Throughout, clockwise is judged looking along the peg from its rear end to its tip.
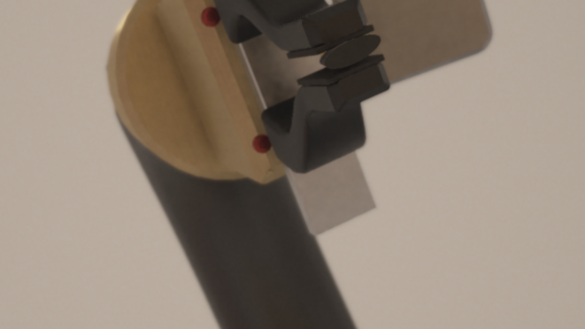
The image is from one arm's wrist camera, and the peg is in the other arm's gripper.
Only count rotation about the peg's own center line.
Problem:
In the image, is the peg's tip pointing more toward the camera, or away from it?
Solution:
Toward

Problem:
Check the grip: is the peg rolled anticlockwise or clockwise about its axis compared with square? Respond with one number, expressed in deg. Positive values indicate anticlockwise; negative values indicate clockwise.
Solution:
-5
